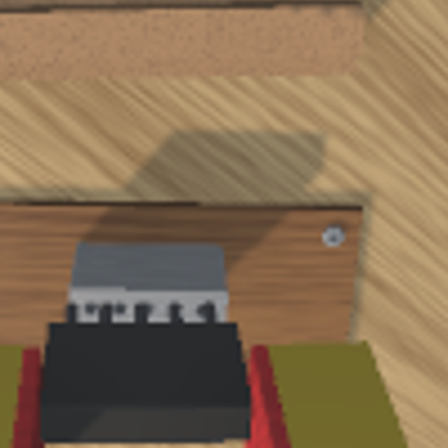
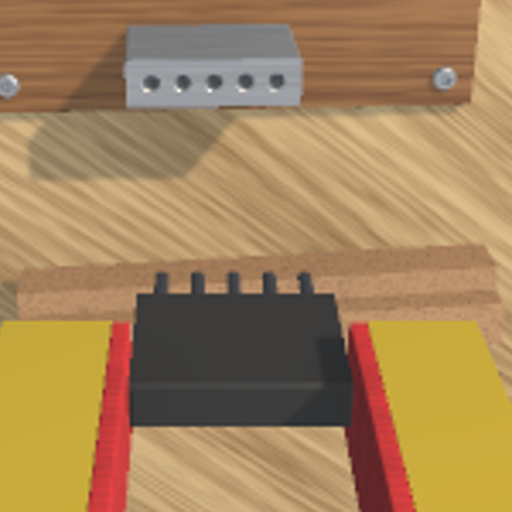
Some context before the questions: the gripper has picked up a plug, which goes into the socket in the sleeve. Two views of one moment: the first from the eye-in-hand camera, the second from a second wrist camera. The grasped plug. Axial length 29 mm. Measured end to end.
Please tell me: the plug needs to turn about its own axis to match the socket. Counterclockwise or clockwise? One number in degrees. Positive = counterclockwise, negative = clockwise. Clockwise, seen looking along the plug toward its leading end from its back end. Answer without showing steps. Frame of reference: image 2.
0
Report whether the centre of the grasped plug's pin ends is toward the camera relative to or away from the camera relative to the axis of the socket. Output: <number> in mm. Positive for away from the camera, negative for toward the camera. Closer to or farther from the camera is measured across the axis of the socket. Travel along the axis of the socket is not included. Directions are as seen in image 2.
+18.4
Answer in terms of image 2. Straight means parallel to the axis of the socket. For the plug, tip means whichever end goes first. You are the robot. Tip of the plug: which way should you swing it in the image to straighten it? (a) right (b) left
b
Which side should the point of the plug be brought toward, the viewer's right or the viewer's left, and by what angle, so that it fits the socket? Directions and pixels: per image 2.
The viewer's left, 3°
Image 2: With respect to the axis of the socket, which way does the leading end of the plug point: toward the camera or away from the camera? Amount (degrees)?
1 degree away
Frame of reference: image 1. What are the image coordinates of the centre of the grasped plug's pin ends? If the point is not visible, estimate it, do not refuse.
(140, 307)
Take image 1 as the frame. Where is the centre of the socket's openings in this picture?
(148, 310)
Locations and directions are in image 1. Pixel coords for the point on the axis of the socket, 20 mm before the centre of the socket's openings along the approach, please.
(146, 373)
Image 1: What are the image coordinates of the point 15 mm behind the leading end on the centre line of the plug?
(143, 365)
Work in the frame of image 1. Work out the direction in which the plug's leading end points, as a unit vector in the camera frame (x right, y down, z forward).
[0.00, -0.35, 0.94]
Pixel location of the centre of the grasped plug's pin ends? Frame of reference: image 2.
(233, 277)
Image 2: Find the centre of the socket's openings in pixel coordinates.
(213, 83)
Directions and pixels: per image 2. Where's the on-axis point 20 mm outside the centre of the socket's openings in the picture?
(221, 134)
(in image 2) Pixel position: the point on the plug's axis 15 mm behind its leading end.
(236, 339)
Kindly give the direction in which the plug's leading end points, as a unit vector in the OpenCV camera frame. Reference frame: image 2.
[0.00, -0.35, 0.94]
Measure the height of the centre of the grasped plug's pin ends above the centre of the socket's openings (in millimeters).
28.9
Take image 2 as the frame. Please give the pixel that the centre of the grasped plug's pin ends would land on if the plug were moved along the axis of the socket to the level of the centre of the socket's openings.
(220, 184)
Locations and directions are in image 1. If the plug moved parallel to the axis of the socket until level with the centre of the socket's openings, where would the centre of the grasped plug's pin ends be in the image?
(143, 219)
